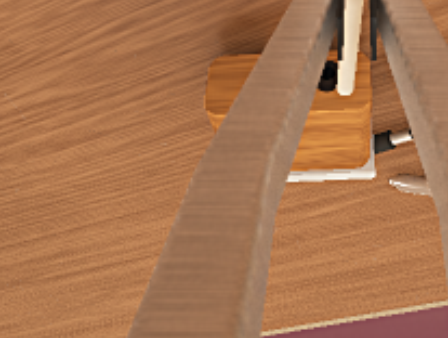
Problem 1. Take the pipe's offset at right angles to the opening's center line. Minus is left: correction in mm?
-6.6 mm

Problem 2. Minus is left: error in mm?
6.6 mm

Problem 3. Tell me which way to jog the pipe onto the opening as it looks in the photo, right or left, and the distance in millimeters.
Left, 6.6 millimeters

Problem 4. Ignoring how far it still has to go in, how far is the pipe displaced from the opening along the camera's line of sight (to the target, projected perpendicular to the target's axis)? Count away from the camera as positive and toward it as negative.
-18.8 mm

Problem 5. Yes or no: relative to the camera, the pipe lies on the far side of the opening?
No

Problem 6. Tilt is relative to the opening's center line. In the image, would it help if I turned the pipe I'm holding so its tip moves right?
Yes

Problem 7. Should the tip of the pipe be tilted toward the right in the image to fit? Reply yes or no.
yes

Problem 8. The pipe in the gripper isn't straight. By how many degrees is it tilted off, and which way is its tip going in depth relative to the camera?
2°, tip away from the camera
